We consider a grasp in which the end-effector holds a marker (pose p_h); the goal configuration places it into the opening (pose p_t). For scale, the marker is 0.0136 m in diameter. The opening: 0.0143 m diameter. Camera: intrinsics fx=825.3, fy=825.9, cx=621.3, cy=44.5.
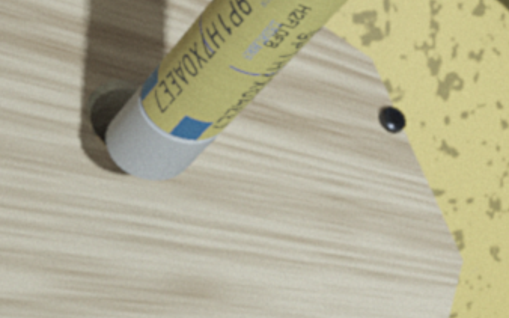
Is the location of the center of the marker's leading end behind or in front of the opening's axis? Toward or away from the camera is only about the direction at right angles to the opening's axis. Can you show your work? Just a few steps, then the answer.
Leading end at (149, 146), opening at (136, 117)
Gap along the axis ≈ 11.5 mm
Pushed straight in, it lands at (119, 179)
Its miss has a component of 61.7 px toward the viewer
Scale that way ≈ 4.99 px/mm
Offset = 61.7 / 4.99 = 12.4 mm
Answer: in front
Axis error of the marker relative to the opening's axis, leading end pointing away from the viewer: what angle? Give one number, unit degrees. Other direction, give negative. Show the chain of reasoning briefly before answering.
Leading end at (149, 146)
30 mm back along its center line: (235, 49)
If it were straight, that would be at (237, 46)
The difference has a component of 3.7 px toward the viewer
At about 4.97 px/mm, that's 3.7 / 4.97 = 0.7 mm
Its tail end leans asin(0.7 / 30) = 1° that way, so its leading end points away from the viewer
Answer: +1
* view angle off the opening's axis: 38 degrees
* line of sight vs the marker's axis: 36 degrees
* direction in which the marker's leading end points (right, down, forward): [-0.70, 0.54, 0.48]
